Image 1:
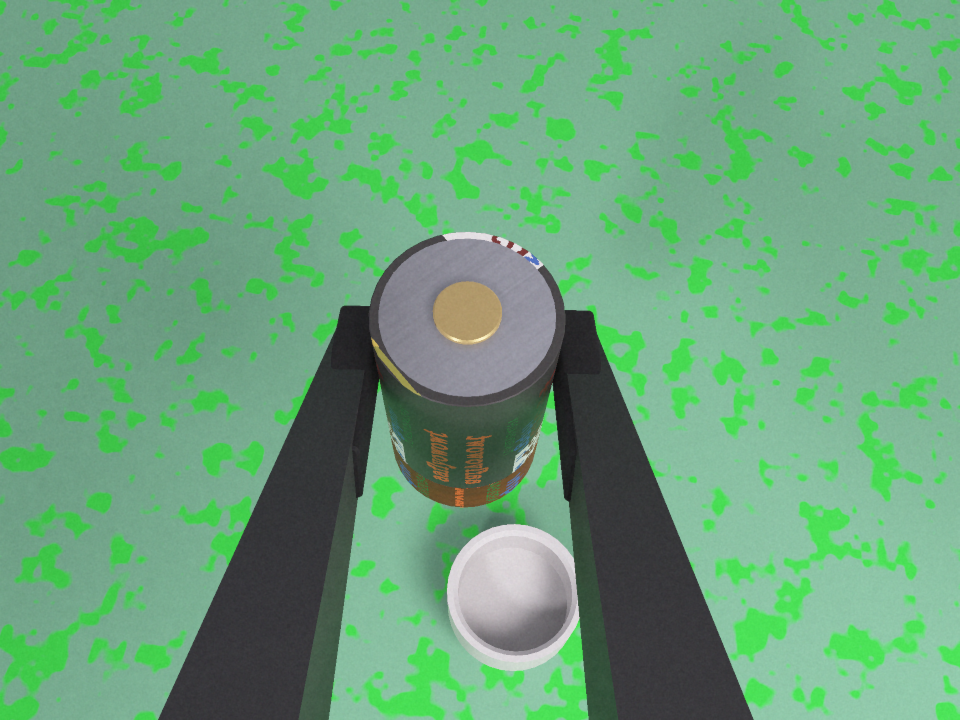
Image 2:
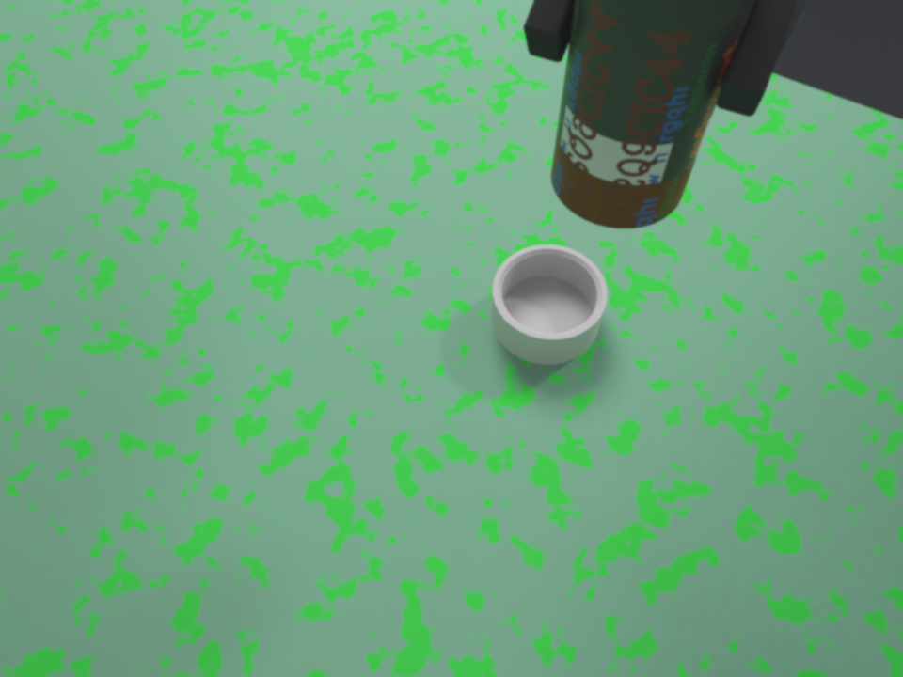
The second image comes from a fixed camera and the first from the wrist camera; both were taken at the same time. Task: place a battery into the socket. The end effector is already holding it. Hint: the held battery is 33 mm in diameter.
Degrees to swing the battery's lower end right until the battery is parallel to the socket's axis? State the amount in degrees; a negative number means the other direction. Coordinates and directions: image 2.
0
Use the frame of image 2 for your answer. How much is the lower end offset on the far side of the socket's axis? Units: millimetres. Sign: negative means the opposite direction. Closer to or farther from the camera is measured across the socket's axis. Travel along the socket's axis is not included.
-19.7
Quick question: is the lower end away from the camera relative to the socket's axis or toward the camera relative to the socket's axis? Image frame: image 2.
Toward
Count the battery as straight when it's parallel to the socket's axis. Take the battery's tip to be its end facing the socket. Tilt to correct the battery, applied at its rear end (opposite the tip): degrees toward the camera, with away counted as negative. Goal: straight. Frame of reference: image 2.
2°
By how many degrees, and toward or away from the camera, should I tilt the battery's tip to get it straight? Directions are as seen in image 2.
2 degrees, away from the camera.
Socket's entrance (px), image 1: [515, 590]
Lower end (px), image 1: [464, 437]
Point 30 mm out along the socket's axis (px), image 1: [521, 567]
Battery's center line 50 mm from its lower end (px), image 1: [466, 342]
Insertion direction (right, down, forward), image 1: [-0.02, 0.45, 0.89]
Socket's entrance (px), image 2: [549, 290]
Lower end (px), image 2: [616, 179]
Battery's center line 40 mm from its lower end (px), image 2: [652, 38]
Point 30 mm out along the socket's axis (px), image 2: [558, 238]
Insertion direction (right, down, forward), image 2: [0.01, 0.50, 0.86]
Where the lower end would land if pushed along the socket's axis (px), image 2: [576, 343]
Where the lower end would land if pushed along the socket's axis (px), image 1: [462, 535]
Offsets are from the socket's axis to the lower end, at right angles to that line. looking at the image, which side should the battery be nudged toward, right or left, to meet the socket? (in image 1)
right
